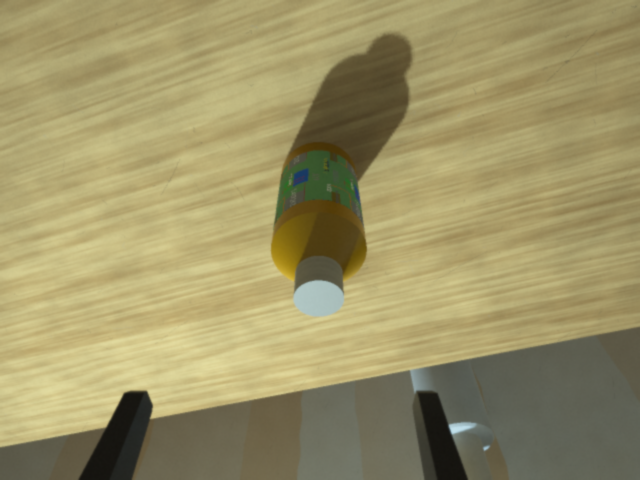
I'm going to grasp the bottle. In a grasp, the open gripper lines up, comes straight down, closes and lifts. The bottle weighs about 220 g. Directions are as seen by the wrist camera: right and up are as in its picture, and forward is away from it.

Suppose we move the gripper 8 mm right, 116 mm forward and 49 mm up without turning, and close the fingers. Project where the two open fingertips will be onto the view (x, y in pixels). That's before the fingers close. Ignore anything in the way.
(247, 230) and (382, 231)

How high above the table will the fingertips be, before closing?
115 mm

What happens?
The fingers miss it, and close on air.

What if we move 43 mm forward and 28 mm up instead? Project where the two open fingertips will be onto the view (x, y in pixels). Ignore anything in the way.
(194, 283) and (389, 283)

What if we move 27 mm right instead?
(246, 397) and (510, 398)

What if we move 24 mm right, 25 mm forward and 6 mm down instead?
(250, 389) and (468, 389)
